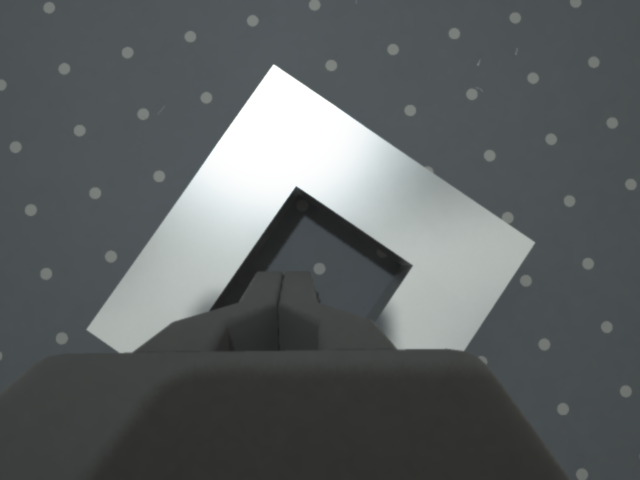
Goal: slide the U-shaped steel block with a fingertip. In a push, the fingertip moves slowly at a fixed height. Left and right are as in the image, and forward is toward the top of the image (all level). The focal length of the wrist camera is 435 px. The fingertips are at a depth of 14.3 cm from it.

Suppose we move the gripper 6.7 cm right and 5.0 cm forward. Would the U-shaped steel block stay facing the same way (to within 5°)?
Yes

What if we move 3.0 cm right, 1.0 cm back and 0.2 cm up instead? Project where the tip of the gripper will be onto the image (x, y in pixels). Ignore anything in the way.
(376, 336)

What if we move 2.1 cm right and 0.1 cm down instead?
(347, 304)

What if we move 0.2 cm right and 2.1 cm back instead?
(290, 370)
